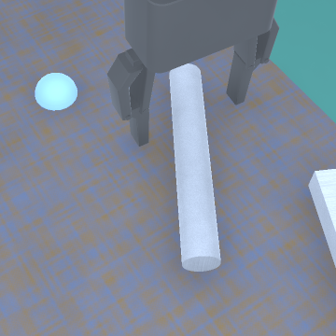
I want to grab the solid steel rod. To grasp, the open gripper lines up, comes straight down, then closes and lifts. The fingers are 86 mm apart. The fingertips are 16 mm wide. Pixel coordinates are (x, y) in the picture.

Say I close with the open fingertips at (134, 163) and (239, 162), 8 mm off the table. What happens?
It's held firmly, and lifts cleanly.
